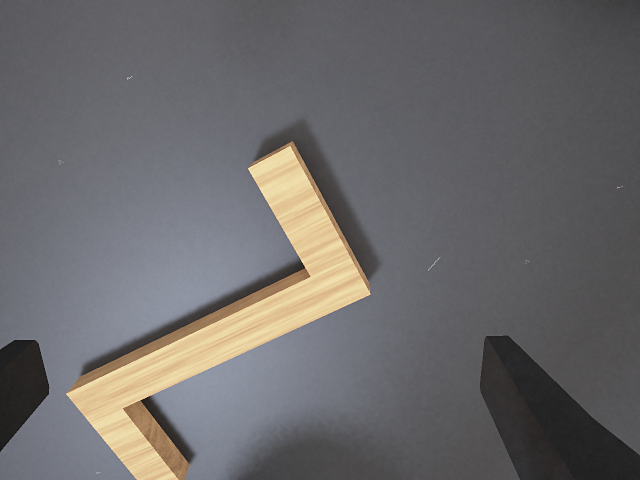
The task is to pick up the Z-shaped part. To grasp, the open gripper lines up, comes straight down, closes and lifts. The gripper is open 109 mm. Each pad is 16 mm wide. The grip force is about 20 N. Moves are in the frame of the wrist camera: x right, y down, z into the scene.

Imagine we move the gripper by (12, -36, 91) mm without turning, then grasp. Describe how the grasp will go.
The fingers miss it, and close on air.

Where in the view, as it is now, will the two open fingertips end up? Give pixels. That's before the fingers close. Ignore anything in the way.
(188, 229) and (439, 225)

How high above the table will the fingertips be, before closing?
17 mm
